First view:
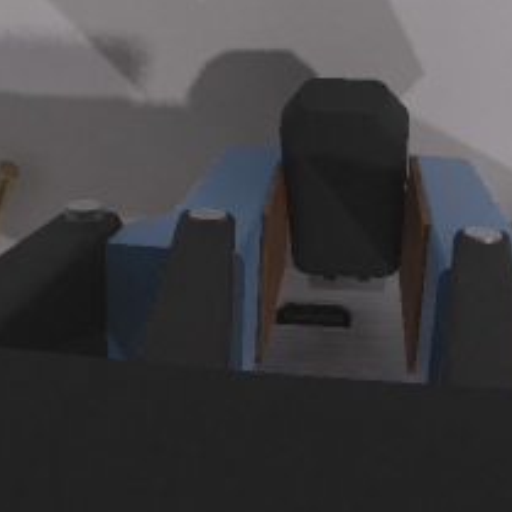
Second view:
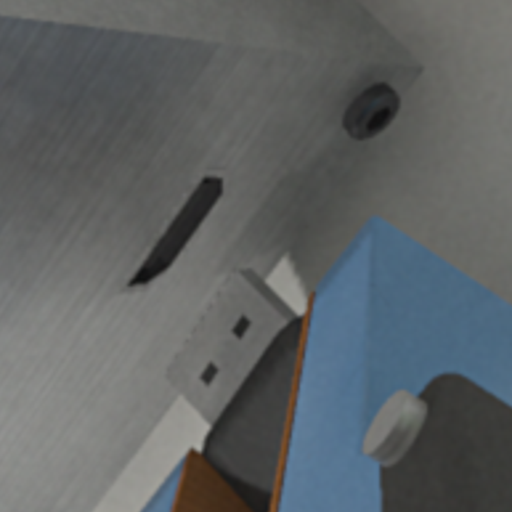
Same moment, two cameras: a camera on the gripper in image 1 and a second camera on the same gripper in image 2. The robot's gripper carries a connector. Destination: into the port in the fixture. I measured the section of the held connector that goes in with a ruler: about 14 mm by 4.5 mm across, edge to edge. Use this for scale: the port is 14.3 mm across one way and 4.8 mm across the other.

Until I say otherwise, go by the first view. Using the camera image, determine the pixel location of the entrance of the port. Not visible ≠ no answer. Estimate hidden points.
(313, 314)

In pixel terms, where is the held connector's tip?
(347, 280)

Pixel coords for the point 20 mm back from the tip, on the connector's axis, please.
(346, 216)

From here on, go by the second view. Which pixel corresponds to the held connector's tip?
(211, 320)

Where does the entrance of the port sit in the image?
(180, 231)

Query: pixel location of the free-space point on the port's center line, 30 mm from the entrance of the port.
(374, 454)

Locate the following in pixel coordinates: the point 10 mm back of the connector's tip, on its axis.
(276, 387)

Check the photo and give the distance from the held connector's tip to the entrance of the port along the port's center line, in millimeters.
6.5

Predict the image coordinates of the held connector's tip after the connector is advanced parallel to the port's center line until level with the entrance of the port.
(173, 275)

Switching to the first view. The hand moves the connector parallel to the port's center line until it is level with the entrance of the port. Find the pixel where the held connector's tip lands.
(346, 299)

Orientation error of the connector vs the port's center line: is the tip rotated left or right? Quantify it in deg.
3.1° right

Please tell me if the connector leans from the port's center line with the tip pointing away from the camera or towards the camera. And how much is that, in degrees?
0.0°

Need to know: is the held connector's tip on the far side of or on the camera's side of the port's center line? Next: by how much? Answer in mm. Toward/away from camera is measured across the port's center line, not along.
3.9 mm to the far side

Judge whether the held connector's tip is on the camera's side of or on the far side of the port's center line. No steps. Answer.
far side

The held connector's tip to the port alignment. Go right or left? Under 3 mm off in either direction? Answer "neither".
left

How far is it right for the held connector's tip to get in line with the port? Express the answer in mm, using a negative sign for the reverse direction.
-6.1
